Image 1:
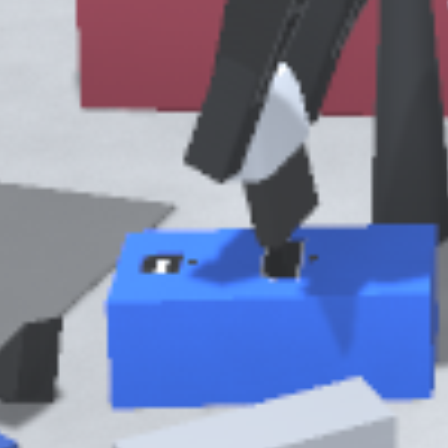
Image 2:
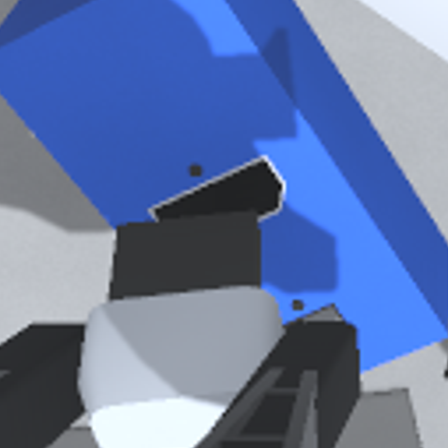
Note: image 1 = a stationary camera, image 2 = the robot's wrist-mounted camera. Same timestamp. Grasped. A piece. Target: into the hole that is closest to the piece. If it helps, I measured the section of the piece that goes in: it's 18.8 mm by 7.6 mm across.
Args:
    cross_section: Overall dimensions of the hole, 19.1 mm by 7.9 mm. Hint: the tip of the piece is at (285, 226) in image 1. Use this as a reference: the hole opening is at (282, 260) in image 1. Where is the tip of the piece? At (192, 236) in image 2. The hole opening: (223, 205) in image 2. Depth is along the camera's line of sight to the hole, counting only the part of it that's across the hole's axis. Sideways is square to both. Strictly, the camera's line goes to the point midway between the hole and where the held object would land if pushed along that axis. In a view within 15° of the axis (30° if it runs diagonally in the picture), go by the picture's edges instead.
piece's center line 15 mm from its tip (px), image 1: (270, 165)
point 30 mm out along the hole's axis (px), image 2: (184, 332)
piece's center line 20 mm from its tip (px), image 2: (186, 337)
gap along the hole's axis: 6.4 mm
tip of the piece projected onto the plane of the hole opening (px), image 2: (200, 212)
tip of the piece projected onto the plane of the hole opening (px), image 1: (286, 253)
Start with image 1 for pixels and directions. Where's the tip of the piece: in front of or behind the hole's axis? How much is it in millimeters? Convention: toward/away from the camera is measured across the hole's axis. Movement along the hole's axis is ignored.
3.4 mm behind
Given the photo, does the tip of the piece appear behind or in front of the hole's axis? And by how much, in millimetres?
3.4 mm behind
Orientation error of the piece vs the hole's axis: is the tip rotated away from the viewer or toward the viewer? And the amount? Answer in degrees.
1° away
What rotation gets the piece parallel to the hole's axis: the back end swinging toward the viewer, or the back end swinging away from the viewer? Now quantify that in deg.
1° away
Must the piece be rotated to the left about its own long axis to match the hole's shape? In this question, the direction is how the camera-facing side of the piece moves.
no
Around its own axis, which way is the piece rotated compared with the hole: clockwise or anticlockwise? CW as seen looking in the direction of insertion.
clockwise
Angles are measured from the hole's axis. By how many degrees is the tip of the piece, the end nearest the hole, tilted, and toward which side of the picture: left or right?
10° to the right
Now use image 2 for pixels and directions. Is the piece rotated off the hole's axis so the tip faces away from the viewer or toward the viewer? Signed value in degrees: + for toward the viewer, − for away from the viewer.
5
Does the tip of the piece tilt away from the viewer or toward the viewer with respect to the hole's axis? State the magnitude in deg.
5° toward
